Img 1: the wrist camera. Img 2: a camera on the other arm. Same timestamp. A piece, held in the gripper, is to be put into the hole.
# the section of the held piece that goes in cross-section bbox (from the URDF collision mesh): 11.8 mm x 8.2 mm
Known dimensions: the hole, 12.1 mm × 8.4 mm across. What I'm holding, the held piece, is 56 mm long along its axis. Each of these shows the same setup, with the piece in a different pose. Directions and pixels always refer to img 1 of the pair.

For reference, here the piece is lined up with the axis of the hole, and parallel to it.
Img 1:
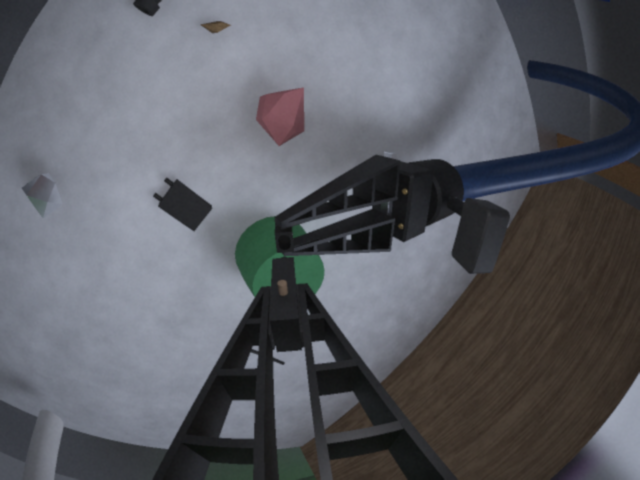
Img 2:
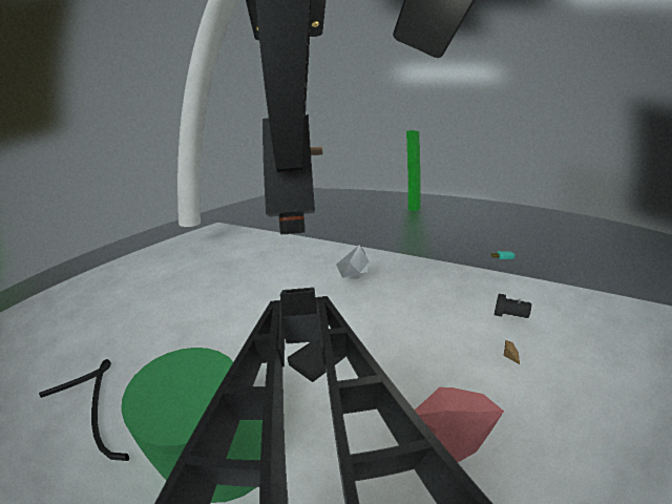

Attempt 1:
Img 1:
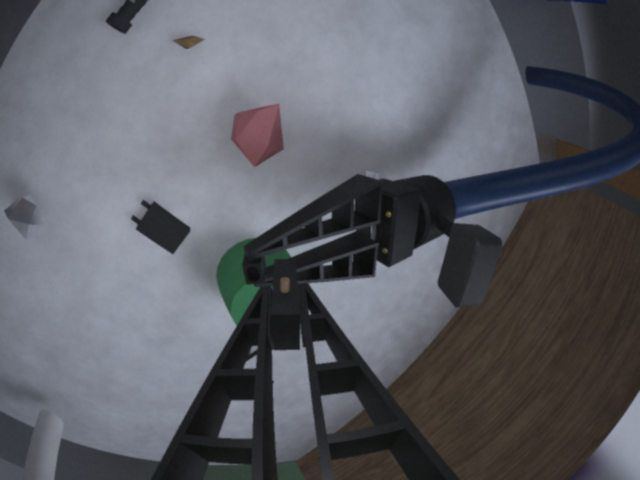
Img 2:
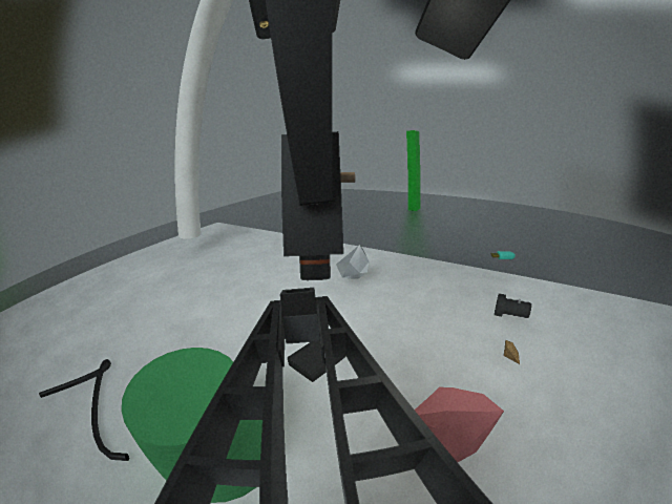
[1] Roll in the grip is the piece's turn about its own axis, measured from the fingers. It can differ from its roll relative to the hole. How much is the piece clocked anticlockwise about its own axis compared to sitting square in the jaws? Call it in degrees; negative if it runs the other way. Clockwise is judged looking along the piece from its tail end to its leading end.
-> -5
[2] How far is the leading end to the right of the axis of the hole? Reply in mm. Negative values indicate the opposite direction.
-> 19.9
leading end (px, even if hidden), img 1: (285, 267)
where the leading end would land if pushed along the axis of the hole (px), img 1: (285, 260)
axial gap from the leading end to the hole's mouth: 8.0 mm

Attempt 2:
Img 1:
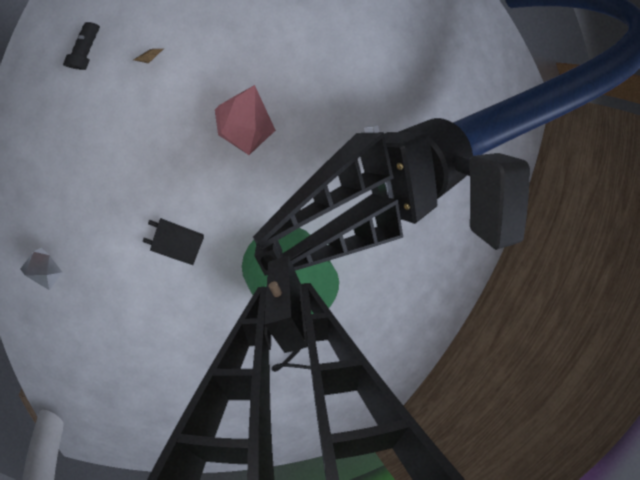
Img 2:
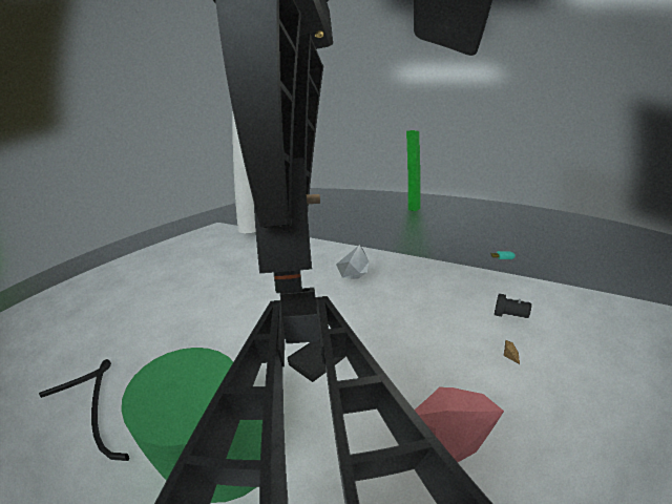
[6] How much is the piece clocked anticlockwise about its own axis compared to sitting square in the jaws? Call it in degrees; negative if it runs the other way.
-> 16
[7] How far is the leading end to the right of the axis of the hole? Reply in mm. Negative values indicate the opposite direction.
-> 10.0
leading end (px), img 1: (285, 264)
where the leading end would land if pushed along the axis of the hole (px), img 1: (285, 262)
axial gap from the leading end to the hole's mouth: 1.7 mm

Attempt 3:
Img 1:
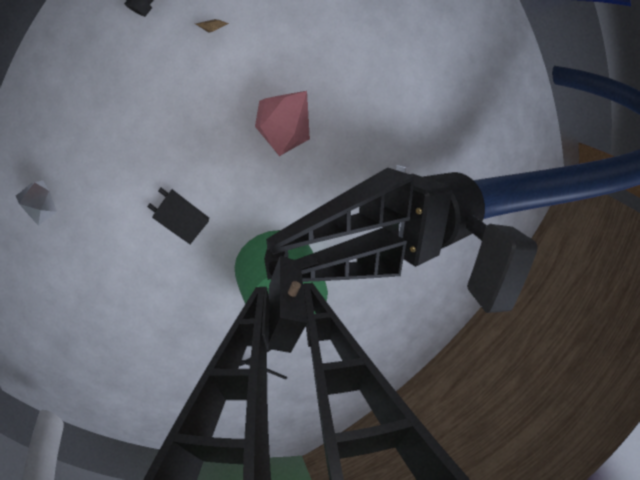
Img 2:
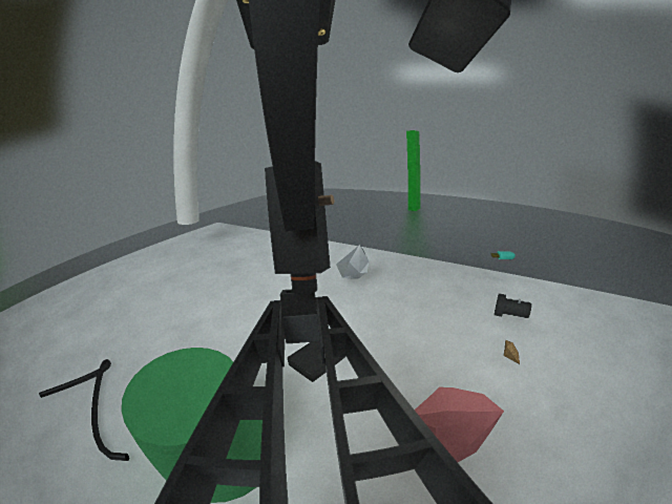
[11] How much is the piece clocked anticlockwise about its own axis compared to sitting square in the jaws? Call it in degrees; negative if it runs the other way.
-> -24
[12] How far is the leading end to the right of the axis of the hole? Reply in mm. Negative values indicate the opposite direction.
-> 4.6
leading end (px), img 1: (284, 264)
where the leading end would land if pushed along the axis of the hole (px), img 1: (284, 264)
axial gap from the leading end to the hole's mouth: 0.5 mm

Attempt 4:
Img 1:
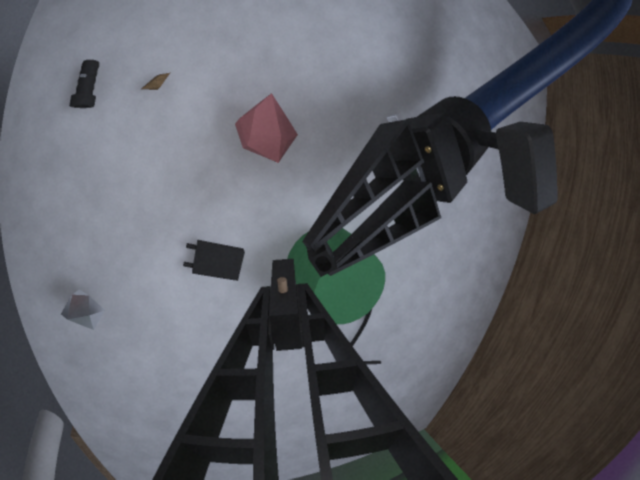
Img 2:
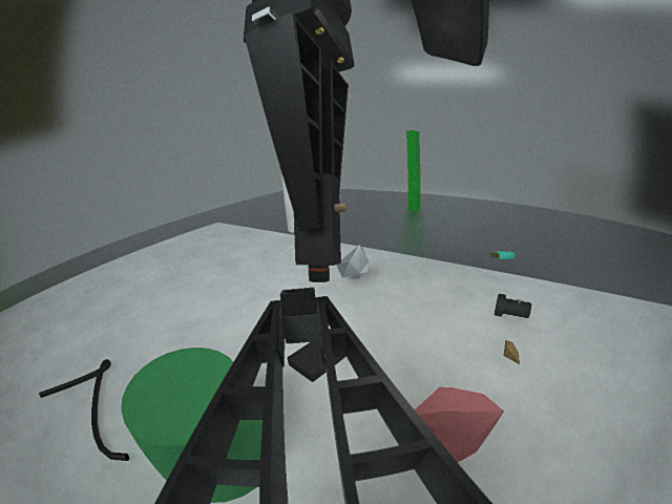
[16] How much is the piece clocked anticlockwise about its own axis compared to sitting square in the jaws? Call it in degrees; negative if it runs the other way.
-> 0
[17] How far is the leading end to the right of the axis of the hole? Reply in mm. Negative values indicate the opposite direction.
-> -23.5
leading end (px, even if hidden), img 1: (284, 267)
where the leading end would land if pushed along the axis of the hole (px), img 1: (284, 267)
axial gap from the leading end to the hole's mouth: 0.5 mm

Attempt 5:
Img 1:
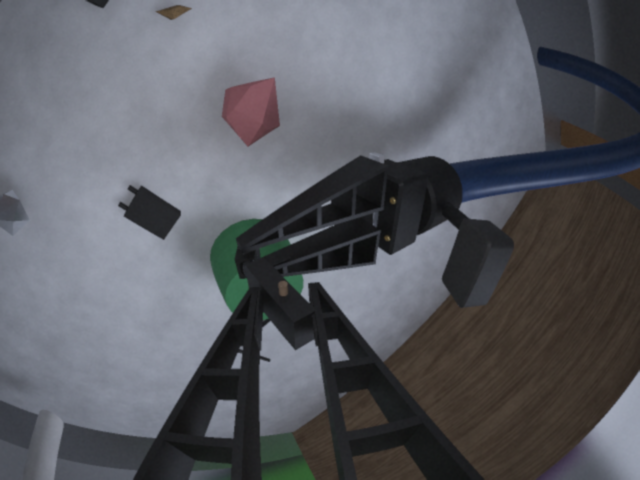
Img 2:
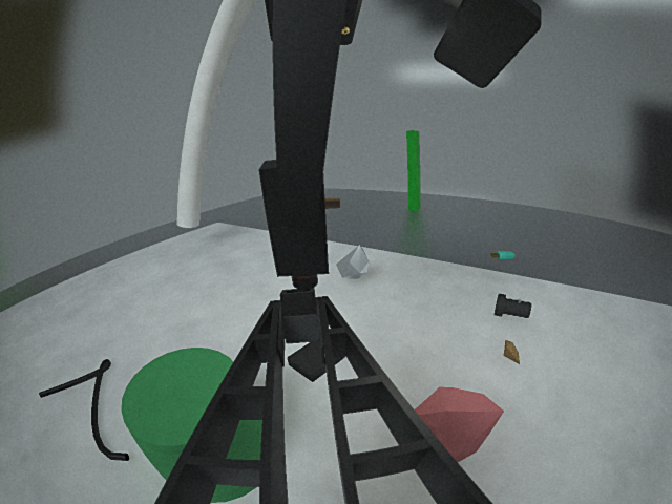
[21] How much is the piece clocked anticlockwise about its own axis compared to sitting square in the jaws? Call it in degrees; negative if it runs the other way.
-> -4
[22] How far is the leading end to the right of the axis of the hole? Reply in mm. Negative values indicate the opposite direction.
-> 1.4
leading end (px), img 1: (249, 267)
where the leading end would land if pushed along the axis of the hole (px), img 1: (249, 263)
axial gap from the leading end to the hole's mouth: 3.6 mm
